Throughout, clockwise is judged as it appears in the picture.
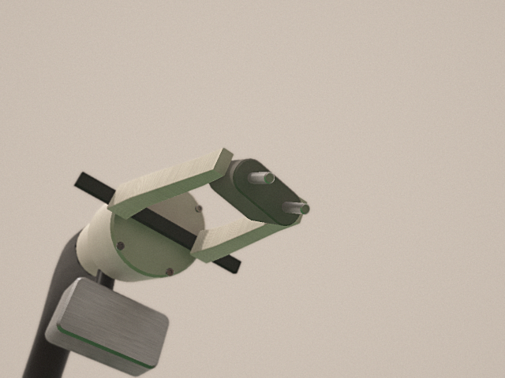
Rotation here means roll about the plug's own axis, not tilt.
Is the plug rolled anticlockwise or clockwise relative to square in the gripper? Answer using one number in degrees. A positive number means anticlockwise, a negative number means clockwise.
-7
